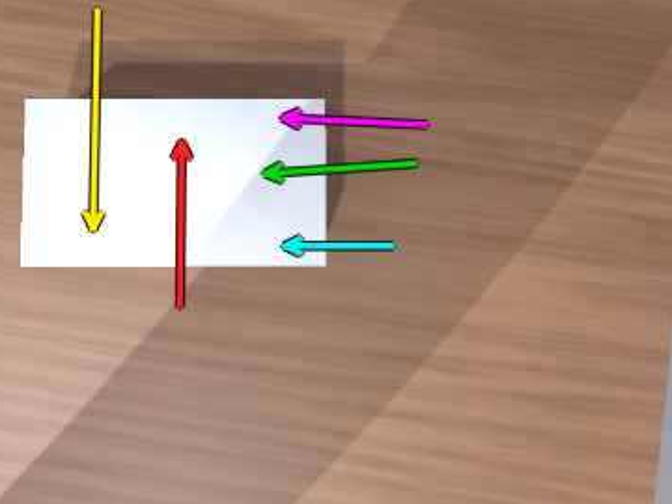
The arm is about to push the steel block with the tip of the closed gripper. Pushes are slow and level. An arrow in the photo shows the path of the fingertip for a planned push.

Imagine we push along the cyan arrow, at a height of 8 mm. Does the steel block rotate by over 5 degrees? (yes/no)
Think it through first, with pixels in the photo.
The push goes from [392, 245] to [284, 246].
In the photo, it goes mostly left.
The center of mass is at [183, 181]. Projected to the push's height, it's at [188, 181].
The push's line passes below the center of mass.
Pushing left, below the center of mass, turns it clockwise.
Answer: yes
